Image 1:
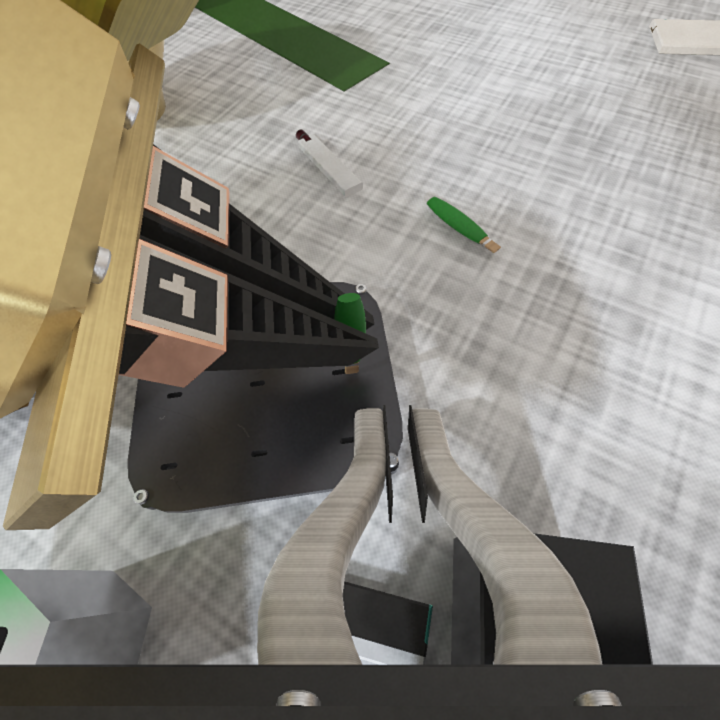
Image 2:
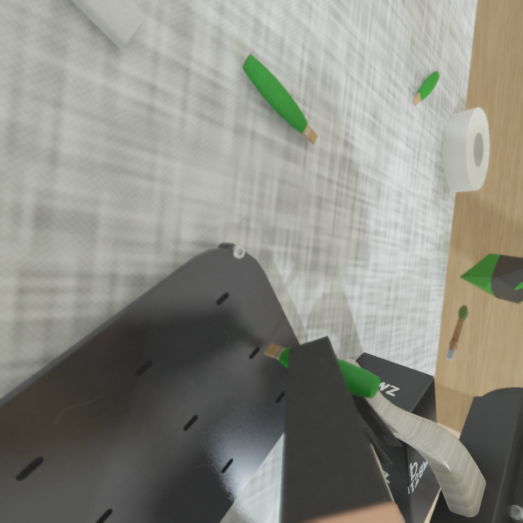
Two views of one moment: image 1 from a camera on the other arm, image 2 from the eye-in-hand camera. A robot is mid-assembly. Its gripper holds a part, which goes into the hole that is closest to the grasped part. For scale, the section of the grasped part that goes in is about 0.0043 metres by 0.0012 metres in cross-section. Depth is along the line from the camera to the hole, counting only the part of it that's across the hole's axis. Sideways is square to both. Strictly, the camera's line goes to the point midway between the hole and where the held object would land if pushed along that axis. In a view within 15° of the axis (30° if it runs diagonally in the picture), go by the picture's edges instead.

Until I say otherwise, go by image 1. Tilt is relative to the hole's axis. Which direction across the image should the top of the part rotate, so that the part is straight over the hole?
Left
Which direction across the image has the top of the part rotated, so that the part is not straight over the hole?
Right
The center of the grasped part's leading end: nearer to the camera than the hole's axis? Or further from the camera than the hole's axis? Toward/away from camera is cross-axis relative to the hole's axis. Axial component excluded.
nearer
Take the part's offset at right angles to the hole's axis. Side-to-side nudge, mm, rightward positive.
-4 mm
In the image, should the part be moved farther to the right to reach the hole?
No
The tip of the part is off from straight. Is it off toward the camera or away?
toward
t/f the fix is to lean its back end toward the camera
true
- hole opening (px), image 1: (339, 372)
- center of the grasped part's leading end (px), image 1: (352, 371)
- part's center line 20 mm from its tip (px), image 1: (350, 336)
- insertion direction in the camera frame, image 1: [0.04, 0.46, 0.89]
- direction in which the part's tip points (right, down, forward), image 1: [0.00, 0.51, 0.86]
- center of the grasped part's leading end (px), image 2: (268, 348)
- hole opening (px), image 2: (254, 352)
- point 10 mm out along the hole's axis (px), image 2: (276, 363)
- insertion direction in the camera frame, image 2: [-0.65, -0.08, 0.76]
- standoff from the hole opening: 2 mm
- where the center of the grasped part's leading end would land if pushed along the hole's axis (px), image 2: (264, 347)
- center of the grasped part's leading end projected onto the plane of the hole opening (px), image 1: (352, 374)
